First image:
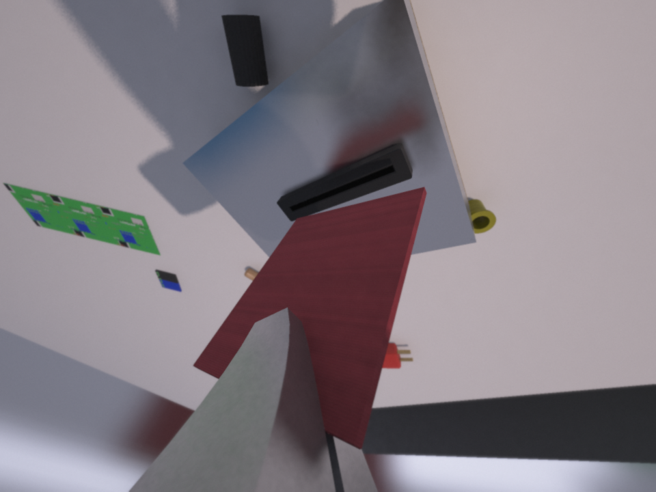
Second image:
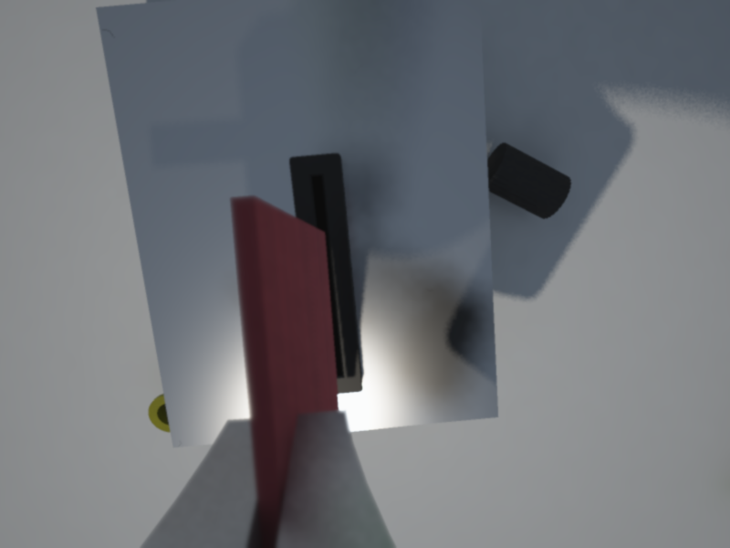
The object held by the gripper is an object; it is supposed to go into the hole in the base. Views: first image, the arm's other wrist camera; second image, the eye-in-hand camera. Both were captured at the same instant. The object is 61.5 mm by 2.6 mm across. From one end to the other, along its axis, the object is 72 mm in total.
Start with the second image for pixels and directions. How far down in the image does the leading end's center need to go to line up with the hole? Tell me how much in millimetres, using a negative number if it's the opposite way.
-15

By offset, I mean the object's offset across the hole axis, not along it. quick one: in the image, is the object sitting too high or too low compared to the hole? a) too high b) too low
b

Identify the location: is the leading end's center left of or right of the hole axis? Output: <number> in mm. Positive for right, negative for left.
2

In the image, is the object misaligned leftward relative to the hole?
No

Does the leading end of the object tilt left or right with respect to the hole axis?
right

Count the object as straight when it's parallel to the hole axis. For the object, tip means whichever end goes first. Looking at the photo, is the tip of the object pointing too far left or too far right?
It's pointing too far right.

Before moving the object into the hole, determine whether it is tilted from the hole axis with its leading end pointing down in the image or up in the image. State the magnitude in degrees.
down, 8.2°

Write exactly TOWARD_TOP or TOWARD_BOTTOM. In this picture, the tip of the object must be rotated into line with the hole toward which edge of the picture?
TOWARD_TOP
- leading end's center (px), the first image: (349,207)
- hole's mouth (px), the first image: (335,192)
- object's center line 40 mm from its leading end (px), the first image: (308,286)
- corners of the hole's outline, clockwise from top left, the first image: (289,207), (392,166), (394,172), (292,211)
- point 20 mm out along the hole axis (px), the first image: (323,215)
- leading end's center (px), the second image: (329,350)
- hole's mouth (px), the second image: (327,280)
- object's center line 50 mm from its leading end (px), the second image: (299,413)
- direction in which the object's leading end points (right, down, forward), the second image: [0.01, -0.03, 1.00]
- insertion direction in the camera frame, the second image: [-0.02, -0.17, 0.98]
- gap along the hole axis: 22 mm
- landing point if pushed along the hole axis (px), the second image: (333,326)
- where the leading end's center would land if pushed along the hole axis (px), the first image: (360,181)
